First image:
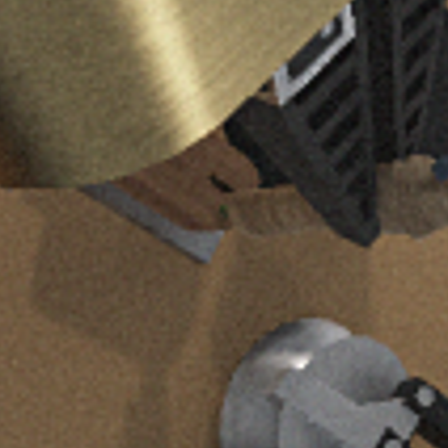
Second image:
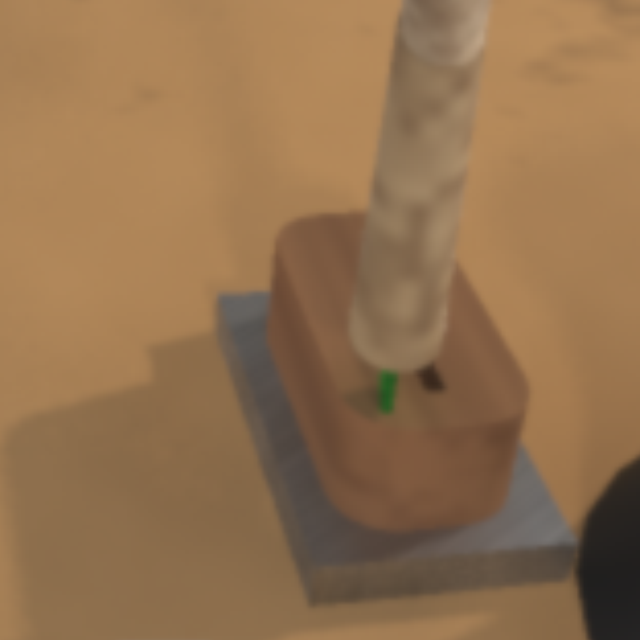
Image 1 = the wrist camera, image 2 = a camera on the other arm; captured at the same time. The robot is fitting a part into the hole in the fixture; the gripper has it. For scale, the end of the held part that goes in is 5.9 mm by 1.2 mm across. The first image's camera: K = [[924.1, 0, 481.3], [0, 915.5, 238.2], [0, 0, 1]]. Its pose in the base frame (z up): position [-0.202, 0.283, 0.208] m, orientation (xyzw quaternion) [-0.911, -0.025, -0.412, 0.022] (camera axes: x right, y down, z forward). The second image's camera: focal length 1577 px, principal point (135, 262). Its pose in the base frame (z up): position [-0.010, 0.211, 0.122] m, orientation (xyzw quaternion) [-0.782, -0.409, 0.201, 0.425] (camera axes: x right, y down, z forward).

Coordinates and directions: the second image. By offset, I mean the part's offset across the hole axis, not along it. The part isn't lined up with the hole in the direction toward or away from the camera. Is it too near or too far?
Too near
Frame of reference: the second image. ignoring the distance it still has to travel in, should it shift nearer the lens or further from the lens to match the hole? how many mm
further from the lens, 6.3 mm
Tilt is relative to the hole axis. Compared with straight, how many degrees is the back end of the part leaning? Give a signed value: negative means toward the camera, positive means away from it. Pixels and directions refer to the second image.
+2°
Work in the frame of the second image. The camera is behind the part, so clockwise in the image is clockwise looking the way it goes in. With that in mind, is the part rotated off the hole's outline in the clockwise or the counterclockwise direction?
It's rotated off in the clockwise direction.
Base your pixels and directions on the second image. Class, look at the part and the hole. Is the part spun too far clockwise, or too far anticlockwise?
clockwise
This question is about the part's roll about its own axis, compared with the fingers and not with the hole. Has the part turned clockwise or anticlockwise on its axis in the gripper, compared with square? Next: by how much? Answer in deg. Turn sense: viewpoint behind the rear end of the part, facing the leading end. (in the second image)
0 degrees
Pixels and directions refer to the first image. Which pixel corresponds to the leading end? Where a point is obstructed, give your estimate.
(228, 216)
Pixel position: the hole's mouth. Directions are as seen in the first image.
(221, 185)
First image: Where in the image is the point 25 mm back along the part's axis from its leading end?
(297, 209)
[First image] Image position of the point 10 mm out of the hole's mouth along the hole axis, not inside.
(248, 182)
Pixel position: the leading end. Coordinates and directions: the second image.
(385, 395)
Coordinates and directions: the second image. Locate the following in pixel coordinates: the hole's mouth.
(425, 368)
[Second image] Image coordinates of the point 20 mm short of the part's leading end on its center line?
(414, 206)
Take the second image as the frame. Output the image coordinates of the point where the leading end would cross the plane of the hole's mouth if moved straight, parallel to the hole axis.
(384, 402)
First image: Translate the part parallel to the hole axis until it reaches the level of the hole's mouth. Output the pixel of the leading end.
(226, 216)
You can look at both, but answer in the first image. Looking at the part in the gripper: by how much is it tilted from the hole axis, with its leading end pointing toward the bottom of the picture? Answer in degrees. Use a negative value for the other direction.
+1
